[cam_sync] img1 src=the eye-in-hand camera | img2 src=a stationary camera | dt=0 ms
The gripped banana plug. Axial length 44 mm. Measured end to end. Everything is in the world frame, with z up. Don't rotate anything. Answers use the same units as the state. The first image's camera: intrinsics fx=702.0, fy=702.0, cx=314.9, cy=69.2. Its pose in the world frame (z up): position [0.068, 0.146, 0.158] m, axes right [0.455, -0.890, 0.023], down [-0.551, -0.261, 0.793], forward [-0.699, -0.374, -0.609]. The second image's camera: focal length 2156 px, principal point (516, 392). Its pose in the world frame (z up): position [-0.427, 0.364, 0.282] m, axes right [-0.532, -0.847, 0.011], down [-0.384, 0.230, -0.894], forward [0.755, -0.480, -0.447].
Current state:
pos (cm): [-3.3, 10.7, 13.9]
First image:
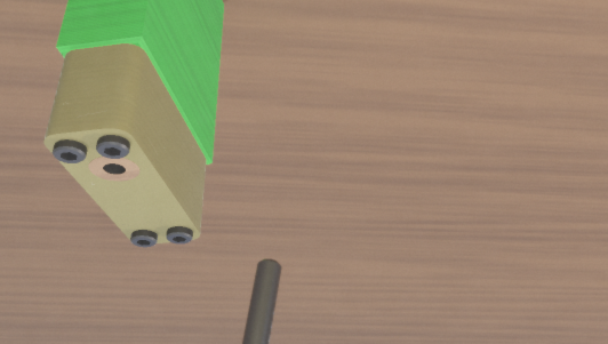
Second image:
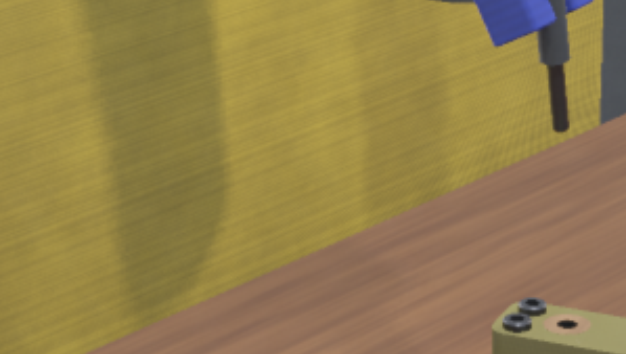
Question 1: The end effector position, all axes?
[-3.3, 10.7, 13.9]
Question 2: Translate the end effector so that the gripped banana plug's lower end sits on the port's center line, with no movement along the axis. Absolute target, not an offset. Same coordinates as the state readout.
[-6.9, 12.8, 13.9]
